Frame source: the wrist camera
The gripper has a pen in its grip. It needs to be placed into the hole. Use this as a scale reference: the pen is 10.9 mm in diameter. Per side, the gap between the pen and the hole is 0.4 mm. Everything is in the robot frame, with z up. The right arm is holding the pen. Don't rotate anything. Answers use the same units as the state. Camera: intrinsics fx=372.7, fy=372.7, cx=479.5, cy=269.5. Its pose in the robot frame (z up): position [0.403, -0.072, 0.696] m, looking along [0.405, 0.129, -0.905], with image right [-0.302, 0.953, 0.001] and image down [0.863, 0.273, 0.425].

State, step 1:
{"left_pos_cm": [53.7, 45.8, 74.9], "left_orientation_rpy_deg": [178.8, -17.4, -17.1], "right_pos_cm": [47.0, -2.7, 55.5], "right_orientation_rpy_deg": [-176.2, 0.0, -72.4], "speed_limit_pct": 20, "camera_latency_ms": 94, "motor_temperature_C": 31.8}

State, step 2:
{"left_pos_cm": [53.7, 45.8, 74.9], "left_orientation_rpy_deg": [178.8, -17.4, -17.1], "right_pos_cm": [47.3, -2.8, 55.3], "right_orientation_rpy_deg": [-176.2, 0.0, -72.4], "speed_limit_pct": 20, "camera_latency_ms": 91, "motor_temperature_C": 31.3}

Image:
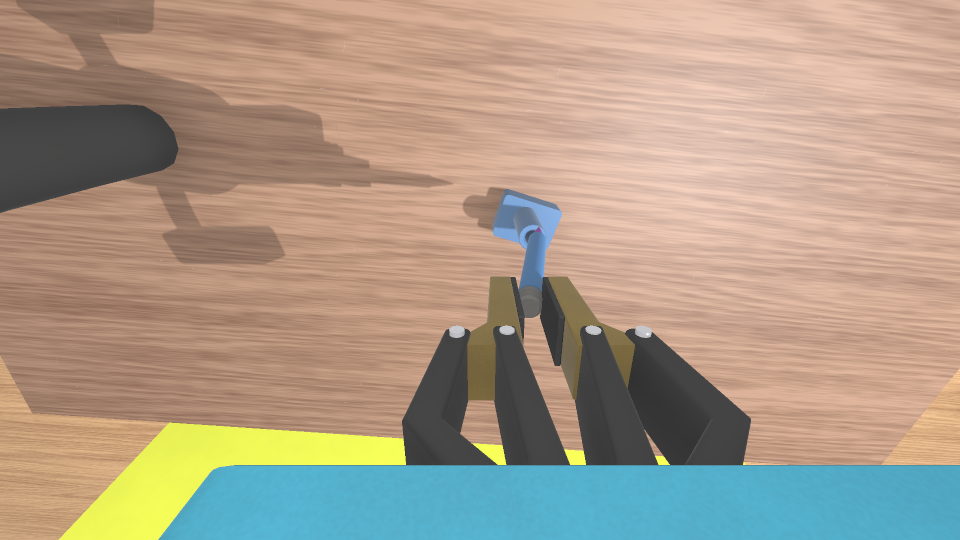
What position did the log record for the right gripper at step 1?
[47.0, -2.7, 55.5]

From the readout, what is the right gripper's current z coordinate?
55.3 cm
